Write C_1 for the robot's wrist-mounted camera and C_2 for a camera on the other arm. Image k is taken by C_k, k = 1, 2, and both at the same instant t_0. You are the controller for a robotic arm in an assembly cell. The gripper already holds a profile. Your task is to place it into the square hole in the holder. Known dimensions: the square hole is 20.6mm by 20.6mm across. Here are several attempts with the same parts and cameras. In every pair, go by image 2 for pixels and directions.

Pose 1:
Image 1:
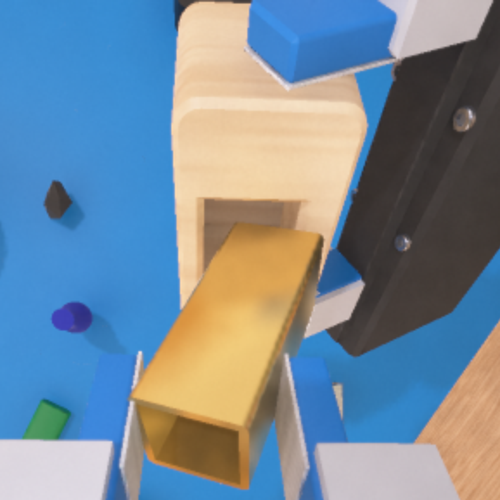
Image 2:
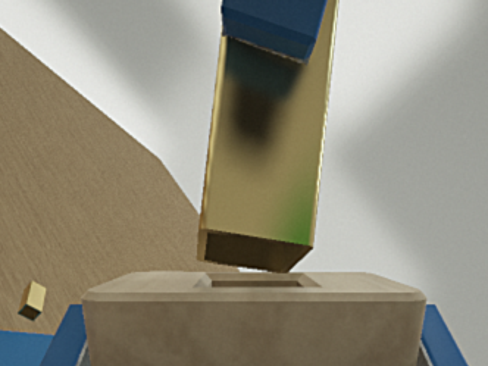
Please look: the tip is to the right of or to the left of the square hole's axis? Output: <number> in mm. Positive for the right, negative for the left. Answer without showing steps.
-1.4

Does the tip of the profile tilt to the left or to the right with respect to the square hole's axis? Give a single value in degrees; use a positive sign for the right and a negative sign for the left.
-6

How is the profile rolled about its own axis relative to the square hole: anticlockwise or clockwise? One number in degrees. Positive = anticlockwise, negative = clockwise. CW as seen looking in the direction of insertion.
7

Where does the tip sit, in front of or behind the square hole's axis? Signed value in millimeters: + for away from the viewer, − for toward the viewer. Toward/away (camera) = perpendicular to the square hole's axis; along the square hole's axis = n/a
-6.2

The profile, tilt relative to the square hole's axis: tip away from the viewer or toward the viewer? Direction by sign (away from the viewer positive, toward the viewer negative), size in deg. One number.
-21

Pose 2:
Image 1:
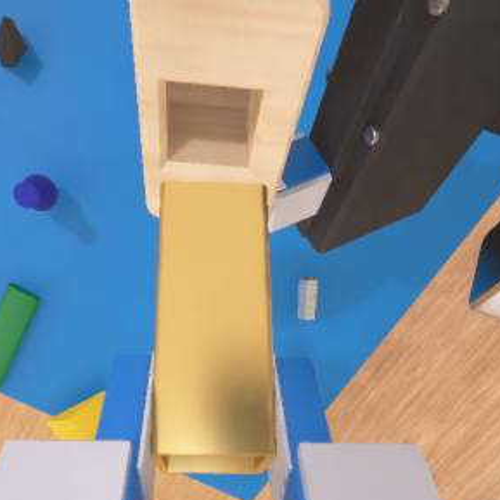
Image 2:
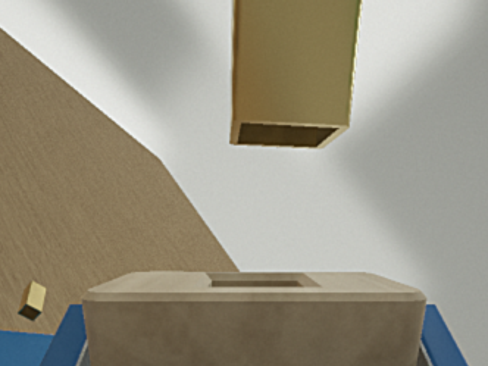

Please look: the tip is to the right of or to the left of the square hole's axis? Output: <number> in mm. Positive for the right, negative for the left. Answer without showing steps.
4.9

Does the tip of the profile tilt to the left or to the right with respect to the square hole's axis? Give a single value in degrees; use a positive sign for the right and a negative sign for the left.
-2

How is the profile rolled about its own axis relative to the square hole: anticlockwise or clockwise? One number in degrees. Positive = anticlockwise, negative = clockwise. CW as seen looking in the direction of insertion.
3

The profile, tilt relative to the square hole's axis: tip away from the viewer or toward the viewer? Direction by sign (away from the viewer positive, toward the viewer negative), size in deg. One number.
0
